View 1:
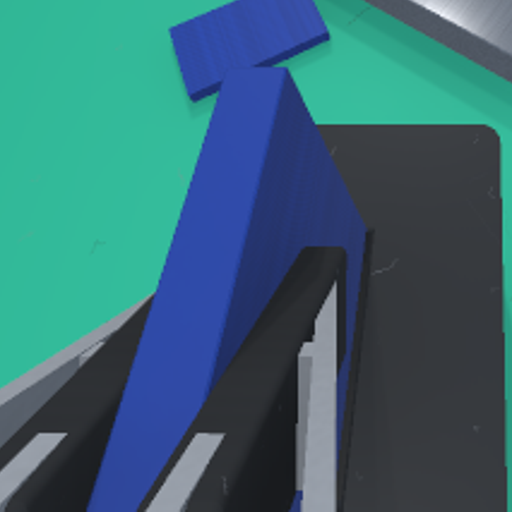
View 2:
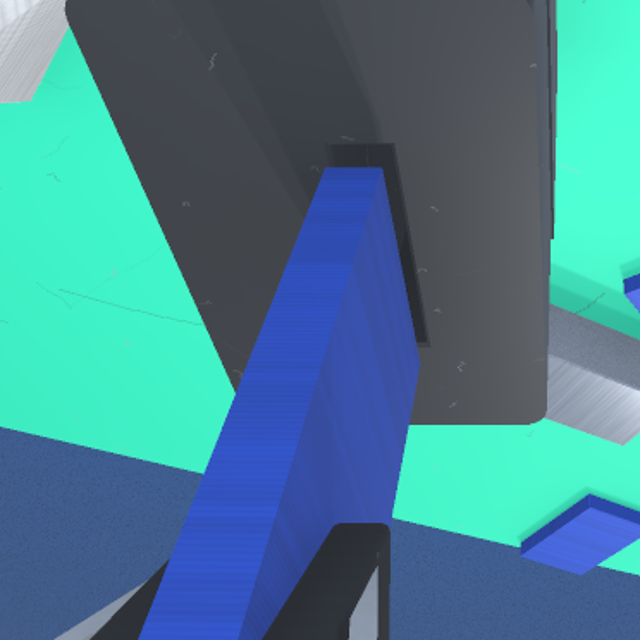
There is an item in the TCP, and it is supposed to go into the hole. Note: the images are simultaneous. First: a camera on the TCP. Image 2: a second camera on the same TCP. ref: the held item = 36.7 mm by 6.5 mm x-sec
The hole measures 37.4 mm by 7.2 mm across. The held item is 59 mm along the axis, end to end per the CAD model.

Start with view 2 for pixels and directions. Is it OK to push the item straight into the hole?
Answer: Yes. It's lined up and straight, so push it straight in.
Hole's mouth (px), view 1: [335, 352]
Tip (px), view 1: [331, 350]
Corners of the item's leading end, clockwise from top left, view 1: [330, 228], [366, 228], [332, 507], [286, 507]
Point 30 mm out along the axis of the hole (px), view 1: [291, 320]
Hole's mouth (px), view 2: [383, 257]
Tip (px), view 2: [378, 275]
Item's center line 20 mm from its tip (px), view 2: [341, 416]
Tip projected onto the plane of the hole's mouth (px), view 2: [383, 256]
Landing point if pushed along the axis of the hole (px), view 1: [335, 353]
